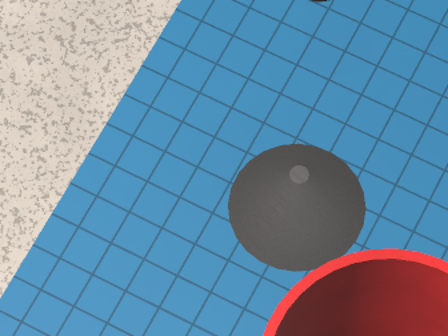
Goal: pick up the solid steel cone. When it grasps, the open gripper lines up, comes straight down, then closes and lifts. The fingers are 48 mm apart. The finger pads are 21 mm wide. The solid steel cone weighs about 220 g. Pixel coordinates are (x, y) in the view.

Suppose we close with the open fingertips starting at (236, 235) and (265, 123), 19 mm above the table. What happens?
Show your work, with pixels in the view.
Way in: clear.
The fingers overlap it by 8 mm from their tips.
They meet a corner or a slope.
That's too steep for friction to hold.
Answer: It slips out of the fingers as they lift.
